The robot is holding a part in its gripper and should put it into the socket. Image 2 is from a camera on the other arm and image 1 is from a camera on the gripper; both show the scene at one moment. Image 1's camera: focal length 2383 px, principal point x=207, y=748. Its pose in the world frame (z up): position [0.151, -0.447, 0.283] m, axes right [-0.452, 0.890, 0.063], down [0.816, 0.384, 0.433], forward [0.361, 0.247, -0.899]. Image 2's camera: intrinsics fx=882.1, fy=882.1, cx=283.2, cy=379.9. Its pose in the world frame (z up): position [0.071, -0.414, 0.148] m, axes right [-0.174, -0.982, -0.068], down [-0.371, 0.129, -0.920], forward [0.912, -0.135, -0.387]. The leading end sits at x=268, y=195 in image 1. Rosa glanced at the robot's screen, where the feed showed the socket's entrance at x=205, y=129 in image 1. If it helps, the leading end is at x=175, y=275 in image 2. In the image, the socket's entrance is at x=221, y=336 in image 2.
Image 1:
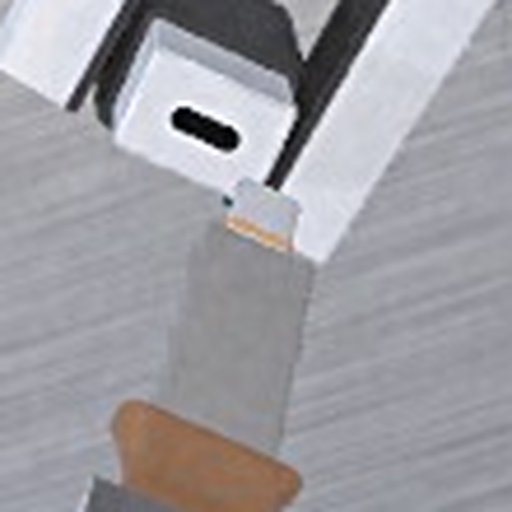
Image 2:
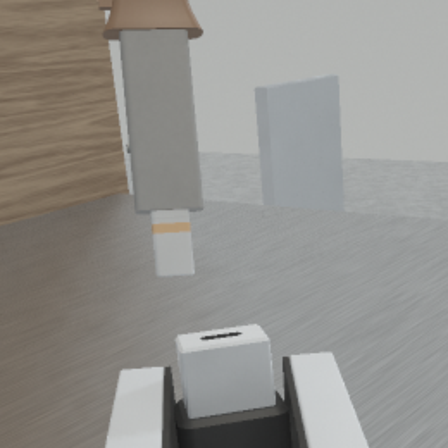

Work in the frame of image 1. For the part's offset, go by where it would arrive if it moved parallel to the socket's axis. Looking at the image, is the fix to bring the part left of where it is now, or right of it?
The fix is to bring it left.
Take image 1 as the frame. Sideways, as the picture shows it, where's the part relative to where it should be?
Too far right
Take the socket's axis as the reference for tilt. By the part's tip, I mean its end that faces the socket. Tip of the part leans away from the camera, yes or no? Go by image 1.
No
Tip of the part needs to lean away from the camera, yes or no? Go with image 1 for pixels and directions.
Yes
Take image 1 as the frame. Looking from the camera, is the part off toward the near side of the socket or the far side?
Far side
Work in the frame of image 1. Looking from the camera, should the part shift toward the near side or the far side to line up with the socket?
Near side
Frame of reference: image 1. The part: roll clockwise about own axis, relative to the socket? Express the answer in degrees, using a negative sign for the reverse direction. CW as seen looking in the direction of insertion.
-1
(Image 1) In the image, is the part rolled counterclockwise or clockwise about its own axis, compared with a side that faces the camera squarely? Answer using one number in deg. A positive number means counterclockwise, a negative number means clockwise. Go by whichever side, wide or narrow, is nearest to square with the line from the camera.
-13
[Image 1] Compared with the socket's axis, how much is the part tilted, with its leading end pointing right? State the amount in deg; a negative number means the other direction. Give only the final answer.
13
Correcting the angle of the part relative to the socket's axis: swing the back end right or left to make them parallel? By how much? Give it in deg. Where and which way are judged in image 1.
13° right
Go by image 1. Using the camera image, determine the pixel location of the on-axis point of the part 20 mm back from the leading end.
x=228, y=363
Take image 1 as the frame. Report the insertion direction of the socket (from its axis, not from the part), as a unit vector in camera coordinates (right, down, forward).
[-0.04, -0.50, 0.86]
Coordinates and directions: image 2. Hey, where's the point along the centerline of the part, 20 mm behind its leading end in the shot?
x=160, y=112
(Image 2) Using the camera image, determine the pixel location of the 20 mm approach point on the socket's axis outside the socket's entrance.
x=201, y=174
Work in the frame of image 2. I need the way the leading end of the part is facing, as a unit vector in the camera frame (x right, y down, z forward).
[0.09, 1.00, 0.01]
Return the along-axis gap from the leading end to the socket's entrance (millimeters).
8.3
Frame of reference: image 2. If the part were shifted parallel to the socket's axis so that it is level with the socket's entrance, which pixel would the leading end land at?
x=184, y=340
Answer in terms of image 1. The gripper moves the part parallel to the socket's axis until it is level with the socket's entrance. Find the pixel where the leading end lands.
x=262, y=160
